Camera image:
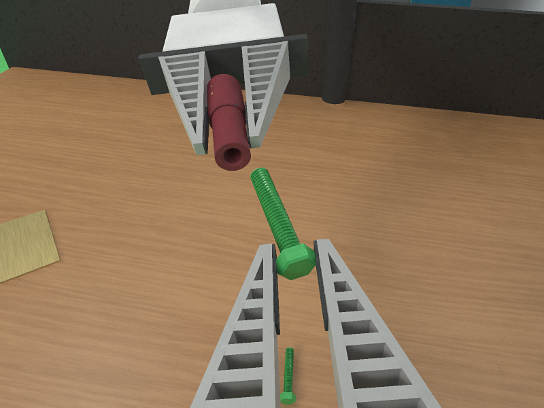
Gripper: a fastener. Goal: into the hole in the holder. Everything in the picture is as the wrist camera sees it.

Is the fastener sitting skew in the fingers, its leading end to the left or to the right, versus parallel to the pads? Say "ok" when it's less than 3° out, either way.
Left

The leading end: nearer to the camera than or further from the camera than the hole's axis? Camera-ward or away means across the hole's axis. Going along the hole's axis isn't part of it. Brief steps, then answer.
Leading end at [259, 174], hole at [233, 157]
Gap along the axis ≈ 19.7 mm
Pushed straight in, it lands at [253, 145]
Its miss has a component of 8.4 px nearer to the camera
Scale that way ≈ 1.79 px/mm
Offset = 8.4 / 1.79 = 4.7 mm
So: Nearer

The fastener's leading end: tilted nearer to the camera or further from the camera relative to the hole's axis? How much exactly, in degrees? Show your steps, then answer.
Leading end at [259, 174]
30 mm back along its center line: [282, 229]
If it were straight, that would be at [270, 228]
The difference has a component of 3.9 px further from the camera
At about 1.81 px/mm, that's 3.9 / 1.81 = 2.2 mm
Its rear end leans asin(2.2 / 30) = 4° that way, so its leading end points nearer to the camera
So: Nearer, 4°

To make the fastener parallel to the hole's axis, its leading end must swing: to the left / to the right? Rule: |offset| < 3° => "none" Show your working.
Leading end at [259, 174]
30 mm back along its center line: [282, 229]
If it were straight, that would be at [270, 228]
The difference has a component of 12.4 px to the right
At about 2.78 px/mm, that's 12.4 / 2.78 = 4.5 mm
Its rear end leans asin(4.5 / 30) = 9° that way, so its leading end points to the left
So: Right

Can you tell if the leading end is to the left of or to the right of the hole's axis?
Right

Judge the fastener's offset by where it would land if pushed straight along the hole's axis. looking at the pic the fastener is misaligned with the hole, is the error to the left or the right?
to the right
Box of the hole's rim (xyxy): [223, 149, 242, 164]
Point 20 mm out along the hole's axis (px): [237, 187]
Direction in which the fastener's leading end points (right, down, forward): [-0.31, -0.72, 0.62]
